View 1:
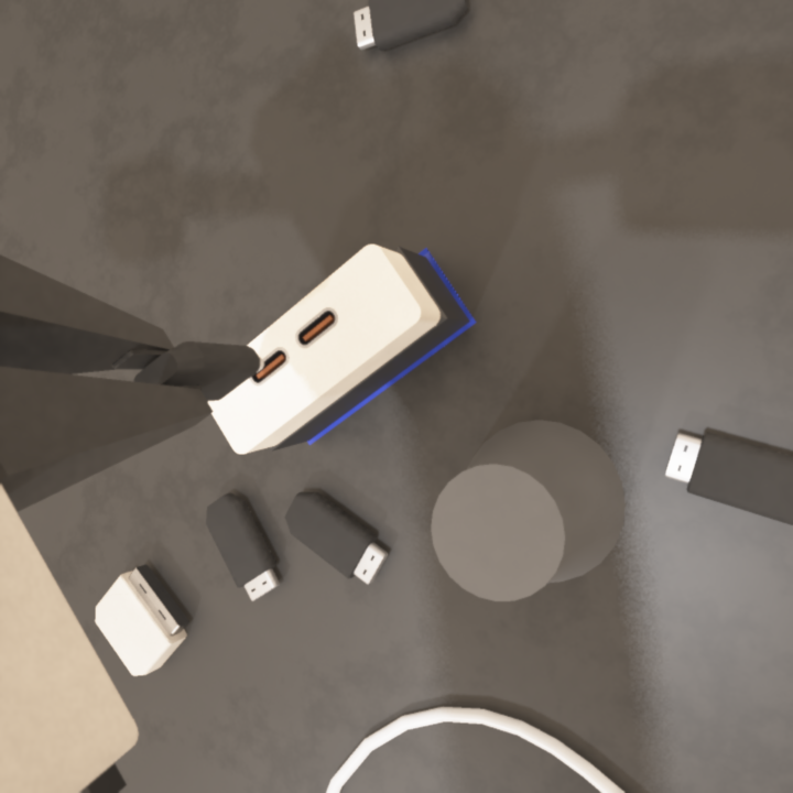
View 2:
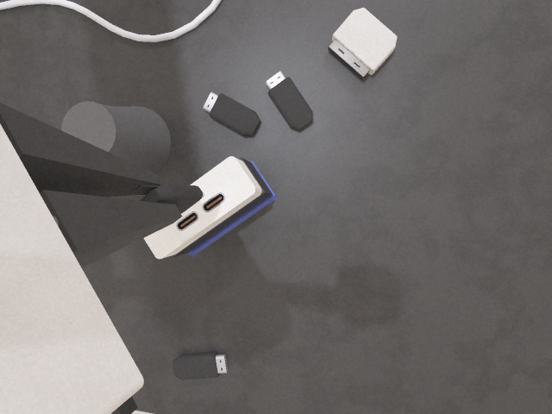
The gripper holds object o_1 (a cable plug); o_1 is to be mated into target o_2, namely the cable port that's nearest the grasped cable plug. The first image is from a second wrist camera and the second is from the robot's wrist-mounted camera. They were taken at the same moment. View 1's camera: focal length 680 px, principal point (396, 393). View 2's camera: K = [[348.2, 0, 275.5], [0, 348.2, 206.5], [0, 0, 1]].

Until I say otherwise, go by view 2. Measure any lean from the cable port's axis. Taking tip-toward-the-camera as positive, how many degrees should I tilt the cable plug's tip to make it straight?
-6 degrees
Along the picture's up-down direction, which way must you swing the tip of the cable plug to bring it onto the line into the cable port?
Downward
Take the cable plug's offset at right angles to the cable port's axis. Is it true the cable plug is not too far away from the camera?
No
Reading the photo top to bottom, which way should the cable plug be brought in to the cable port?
Toward the bottom
